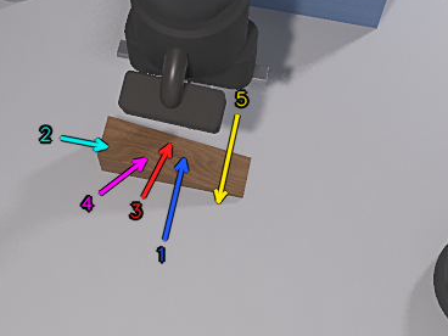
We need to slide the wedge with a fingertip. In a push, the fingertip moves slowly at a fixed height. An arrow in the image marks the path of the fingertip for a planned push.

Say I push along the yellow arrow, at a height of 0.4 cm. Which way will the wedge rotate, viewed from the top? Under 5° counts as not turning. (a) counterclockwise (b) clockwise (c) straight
b
